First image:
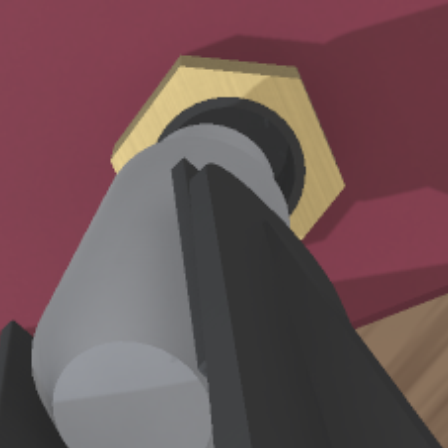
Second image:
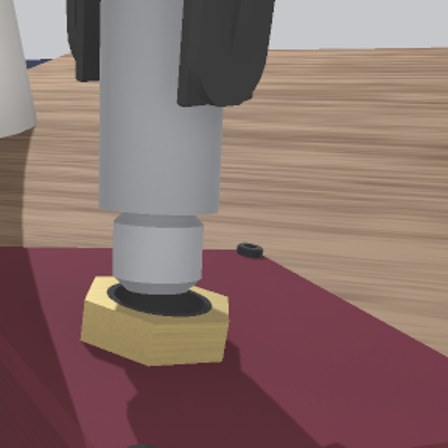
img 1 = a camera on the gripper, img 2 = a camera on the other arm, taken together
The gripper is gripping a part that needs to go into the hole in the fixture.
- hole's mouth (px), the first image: (227, 173)
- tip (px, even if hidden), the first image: (210, 180)
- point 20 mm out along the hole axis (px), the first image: (230, 223)
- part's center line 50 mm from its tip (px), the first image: (138, 392)
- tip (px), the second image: (156, 289)
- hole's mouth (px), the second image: (159, 298)
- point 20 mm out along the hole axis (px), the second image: (176, 185)
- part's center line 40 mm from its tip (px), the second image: (163, 49)
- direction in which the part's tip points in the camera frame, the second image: [-0.05, 0.96, 0.27]
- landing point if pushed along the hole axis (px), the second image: (156, 294)
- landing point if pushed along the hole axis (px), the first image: (210, 177)
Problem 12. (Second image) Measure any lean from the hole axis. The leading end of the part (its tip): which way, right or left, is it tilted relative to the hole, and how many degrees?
Right, 6°
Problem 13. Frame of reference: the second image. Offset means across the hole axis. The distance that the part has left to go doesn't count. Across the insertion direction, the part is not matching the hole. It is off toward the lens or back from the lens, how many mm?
Back from the lens, 2 mm.
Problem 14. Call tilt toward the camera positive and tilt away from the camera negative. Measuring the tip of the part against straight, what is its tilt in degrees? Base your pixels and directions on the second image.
+7°
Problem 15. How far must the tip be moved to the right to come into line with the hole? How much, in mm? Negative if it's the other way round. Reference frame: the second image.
+1
